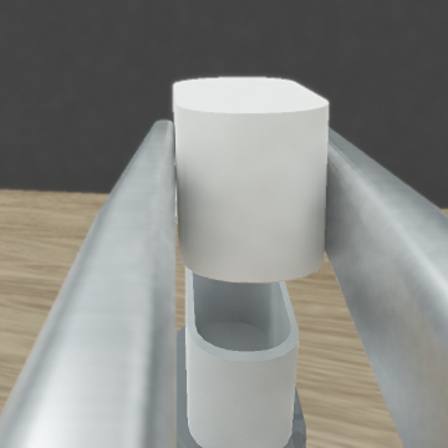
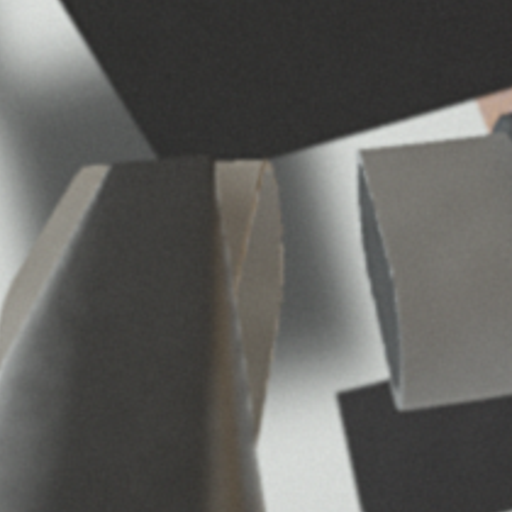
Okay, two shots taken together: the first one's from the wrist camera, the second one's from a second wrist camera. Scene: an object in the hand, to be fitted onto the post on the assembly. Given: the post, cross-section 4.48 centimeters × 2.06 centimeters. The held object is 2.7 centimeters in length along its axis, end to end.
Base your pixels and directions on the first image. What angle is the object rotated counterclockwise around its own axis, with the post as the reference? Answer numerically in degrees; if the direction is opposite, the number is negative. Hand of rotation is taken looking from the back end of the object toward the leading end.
1
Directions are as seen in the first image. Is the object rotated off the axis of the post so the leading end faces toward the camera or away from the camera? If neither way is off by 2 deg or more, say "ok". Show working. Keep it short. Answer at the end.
Leading end at (242, 232)
20 mm back along its center line: (242, 129)
If it were straight, that would be at (245, 133)
The difference has a component of 4.8 px away from the camera
At about 1.74 px/mm, that's 4.8 / 1.74 = 2.8 mm
Its back end leans asin(2.8 / 20) = 8° that way, so its leading end points toward the camera
So: toward
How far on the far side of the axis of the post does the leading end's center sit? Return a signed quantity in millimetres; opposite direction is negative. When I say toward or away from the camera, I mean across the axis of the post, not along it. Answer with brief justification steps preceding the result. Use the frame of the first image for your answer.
The first image: leading end at (242, 232), post at (237, 291)
The second image: leading end at (261, 299), post at (376, 269)
Let g be the gap along the axis, d the offset away from the first image's camera, and s the offset to the right in the first image
s ≈ 0.5 mm
In the first image it looks 11.2 mm out along the axis: 0.85 g + 0.53 d = 11.2
In the second image it looks 2.4 mm across the axis (down is positive): -0.69 d - 0.73 s = 2.4
Solving: g = 15.7 mm, d = -4.0 mm
So: -4.0
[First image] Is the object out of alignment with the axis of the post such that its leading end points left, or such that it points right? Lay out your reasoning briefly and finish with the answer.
Leading end at (242, 232)
20 mm back along its center line: (242, 129)
If it were straight, that would be at (245, 133)
The difference has a component of 3.9 px left
At about 5.47 px/mm, that's 3.9 / 5.47 = 0.7 mm
Its back end leans asin(0.7 / 20) = 2° that way, so its leading end points right
So: right
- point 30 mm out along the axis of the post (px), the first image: (242, 155)
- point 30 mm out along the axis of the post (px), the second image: (155, 289)
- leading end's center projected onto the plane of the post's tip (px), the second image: (381, 287)
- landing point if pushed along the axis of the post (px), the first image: (239, 302)
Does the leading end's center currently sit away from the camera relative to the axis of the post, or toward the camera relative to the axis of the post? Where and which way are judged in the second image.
toward
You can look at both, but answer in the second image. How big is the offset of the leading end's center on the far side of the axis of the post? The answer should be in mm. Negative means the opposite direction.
-3.2
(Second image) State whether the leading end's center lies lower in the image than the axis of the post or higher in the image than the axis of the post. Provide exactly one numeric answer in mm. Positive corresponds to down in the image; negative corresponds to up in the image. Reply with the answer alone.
2.4
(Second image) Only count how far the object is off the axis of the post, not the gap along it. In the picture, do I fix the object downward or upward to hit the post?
Fix it upward in the picture.
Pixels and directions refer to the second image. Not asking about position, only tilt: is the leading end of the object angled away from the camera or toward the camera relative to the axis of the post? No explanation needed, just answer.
toward
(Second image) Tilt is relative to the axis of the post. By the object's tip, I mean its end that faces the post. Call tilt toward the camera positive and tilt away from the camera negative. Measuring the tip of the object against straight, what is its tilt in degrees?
+7°
